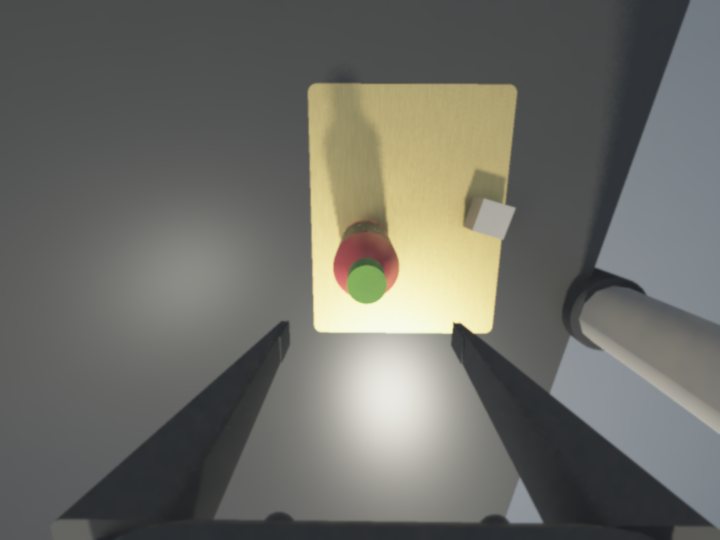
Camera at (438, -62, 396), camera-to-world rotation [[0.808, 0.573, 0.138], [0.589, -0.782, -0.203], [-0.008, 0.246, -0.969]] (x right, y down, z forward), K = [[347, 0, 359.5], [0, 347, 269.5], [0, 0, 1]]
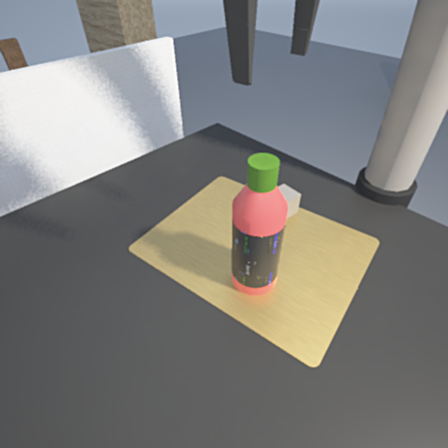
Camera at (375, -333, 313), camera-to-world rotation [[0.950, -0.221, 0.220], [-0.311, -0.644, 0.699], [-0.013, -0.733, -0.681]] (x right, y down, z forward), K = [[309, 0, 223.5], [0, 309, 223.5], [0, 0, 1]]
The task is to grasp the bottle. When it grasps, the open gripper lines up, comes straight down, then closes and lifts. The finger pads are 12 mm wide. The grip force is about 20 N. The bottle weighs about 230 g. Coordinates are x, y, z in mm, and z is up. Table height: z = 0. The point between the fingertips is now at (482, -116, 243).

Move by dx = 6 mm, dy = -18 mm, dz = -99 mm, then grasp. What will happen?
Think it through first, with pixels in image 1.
Open fingertips: (310, 300) and (410, 300)
Their height above the table: 144 mm
Way in: clear.
The fingers overlap it by 22 mm from their tips.
They only catch its edge, so the first finger pushes it aside.
Answer: A finger catches its edge, and pushes it aside.
